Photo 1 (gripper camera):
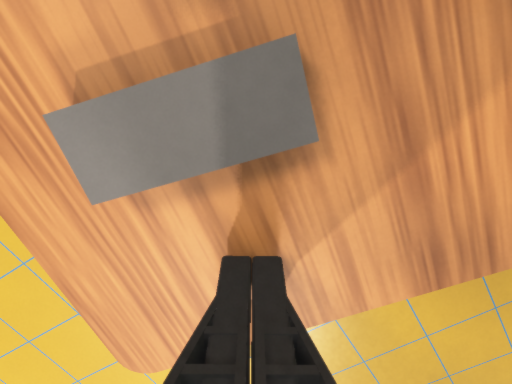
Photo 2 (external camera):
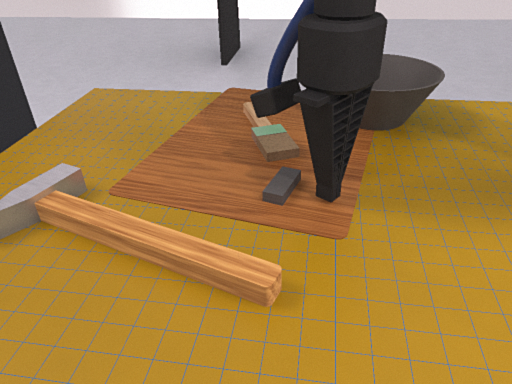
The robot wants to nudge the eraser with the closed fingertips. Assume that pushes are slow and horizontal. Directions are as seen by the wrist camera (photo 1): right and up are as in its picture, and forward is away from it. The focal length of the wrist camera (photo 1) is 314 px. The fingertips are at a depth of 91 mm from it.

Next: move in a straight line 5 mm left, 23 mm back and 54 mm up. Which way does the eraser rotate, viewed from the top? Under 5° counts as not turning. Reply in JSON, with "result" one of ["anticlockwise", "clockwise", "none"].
{"result": "anticlockwise"}
